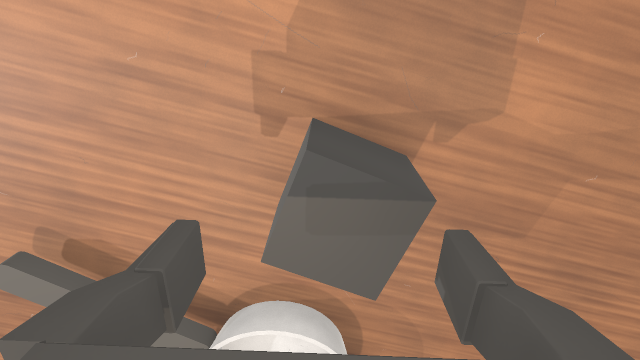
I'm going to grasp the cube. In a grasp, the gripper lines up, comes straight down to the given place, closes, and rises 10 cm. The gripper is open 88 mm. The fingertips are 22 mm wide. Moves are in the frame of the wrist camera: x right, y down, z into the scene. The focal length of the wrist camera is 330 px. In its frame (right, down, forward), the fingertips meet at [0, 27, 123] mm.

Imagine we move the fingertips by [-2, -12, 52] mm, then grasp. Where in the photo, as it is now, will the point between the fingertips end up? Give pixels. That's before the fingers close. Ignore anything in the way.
[317, 208]

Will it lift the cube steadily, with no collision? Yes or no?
No
